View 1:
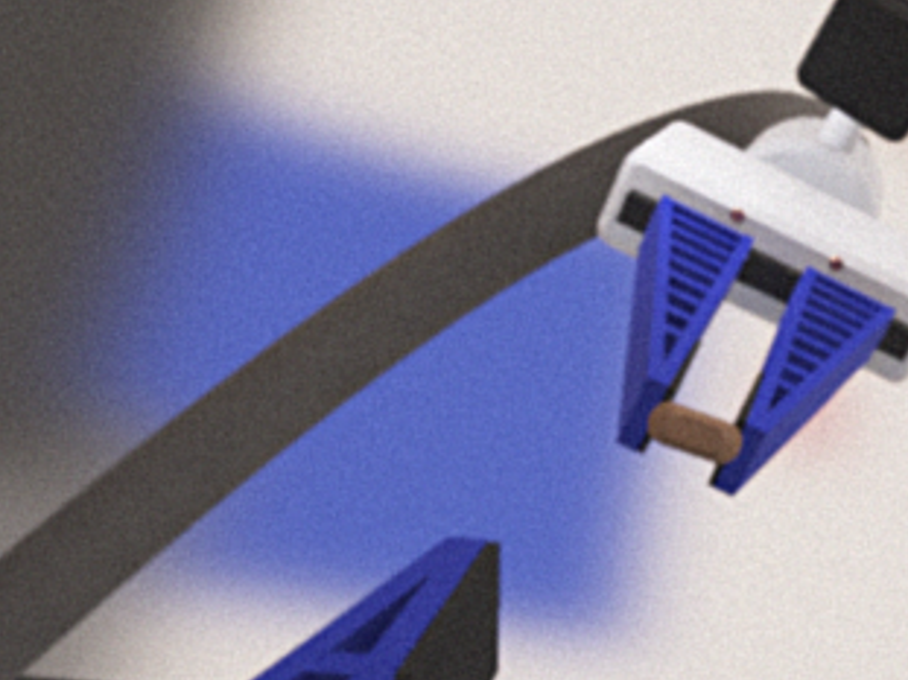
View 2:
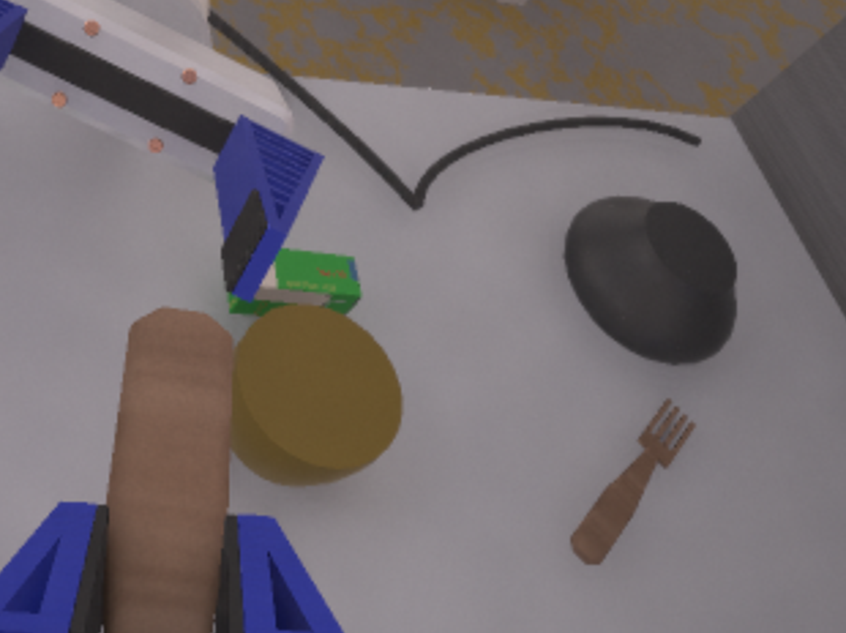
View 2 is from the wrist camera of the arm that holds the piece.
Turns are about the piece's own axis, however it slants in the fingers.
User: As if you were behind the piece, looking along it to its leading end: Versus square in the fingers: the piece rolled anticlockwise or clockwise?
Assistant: clockwise
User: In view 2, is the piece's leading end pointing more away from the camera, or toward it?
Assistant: away
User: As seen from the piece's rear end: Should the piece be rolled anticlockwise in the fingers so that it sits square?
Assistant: yes
